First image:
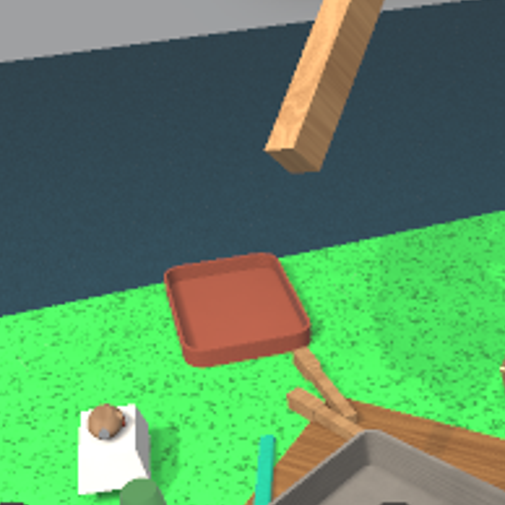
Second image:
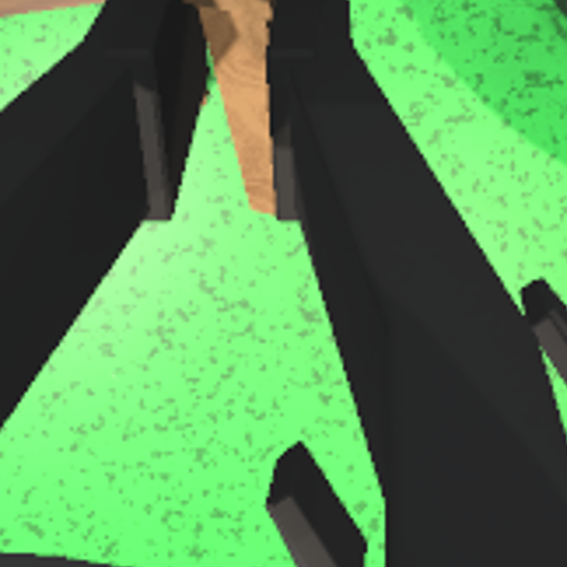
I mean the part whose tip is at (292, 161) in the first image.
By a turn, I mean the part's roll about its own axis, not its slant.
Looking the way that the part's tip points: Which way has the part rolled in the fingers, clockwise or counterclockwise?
Clockwise

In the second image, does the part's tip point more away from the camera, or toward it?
Away
